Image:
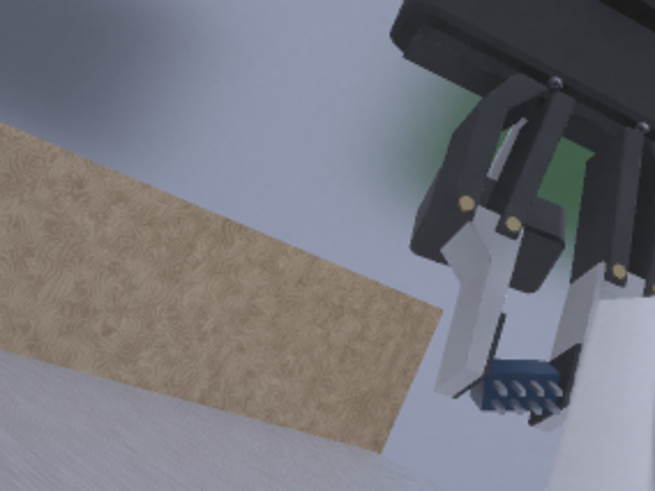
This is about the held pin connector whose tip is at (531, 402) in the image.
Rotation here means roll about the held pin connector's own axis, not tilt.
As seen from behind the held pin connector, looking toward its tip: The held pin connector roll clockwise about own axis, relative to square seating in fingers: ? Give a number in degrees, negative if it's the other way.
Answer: 19
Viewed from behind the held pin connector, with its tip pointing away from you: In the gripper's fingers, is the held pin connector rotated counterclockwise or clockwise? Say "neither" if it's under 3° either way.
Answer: clockwise
